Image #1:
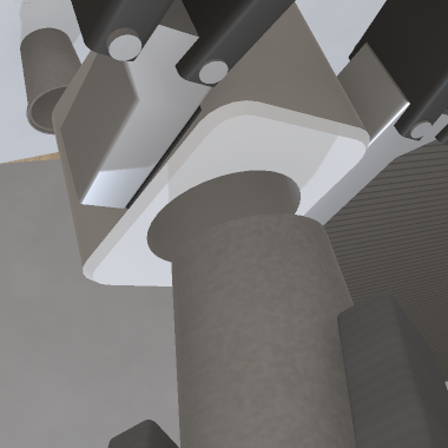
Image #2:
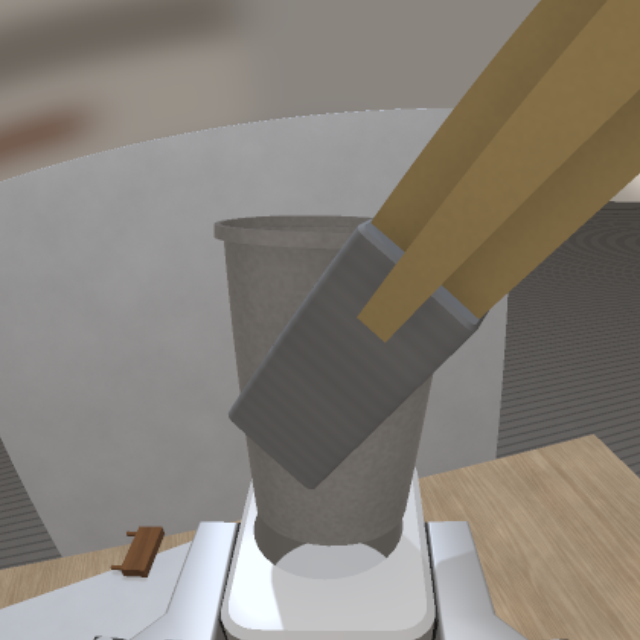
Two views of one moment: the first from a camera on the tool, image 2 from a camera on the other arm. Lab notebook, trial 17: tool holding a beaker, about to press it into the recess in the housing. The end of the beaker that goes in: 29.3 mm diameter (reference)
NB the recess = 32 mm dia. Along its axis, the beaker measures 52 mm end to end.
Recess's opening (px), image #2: (328, 522)

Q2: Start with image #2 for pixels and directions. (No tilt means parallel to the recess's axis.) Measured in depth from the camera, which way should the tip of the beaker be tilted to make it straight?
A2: Away from the camera

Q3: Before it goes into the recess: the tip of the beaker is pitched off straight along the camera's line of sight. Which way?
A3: Toward the lens

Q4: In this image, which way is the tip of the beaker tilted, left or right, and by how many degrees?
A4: Left, 4 degrees
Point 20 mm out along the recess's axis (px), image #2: (323, 446)

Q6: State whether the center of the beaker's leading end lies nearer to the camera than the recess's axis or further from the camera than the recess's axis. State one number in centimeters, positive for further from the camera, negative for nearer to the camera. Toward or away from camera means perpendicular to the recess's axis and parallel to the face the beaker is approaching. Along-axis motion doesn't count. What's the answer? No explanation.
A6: -0.45

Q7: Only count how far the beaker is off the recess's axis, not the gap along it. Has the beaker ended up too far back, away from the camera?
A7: No
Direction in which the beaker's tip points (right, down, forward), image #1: [-0.20, -0.82, 0.54]
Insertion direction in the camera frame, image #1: [-0.33, -0.75, 0.58]
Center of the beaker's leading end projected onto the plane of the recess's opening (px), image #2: (333, 537)
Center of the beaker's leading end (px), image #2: (331, 499)
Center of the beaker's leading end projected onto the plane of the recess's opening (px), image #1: (233, 206)
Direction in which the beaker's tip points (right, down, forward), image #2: [-0.05, 0.89, 0.45]
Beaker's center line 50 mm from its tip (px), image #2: (340, 234)
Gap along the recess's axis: 1.03 cm
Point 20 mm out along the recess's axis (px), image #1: (258, 310)
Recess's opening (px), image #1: (225, 220)
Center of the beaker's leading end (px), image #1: (249, 251)
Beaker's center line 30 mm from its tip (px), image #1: (285, 420)

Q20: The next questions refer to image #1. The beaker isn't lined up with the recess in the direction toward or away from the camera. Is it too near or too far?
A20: Too near

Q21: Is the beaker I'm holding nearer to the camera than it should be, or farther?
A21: It's nearer than it should be.

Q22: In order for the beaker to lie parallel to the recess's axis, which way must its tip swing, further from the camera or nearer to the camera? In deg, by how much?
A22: Further, 3 degrees

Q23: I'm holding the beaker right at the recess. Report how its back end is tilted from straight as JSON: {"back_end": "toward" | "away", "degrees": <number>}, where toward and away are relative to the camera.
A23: {"back_end": "away", "degrees": 3}
